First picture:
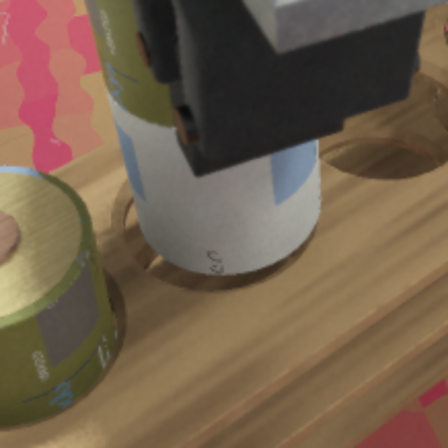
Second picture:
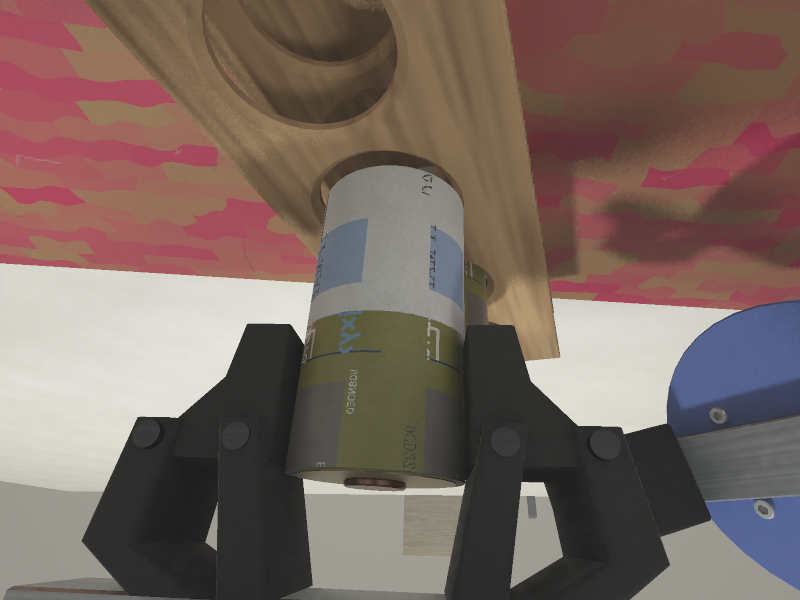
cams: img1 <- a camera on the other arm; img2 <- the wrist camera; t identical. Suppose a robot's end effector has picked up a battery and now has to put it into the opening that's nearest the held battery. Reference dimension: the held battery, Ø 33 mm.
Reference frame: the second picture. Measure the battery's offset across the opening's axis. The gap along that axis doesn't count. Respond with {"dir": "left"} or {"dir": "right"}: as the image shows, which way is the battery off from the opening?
{"dir": "right"}
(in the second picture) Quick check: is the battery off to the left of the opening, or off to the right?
It's off to the right.
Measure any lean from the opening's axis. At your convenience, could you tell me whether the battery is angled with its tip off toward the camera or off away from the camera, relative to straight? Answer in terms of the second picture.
Toward
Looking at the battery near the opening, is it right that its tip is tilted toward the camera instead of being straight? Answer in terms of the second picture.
Yes
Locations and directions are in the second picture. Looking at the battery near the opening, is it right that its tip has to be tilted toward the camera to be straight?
No
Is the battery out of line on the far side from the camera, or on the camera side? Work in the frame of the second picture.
On the camera side, 2.5 mm.
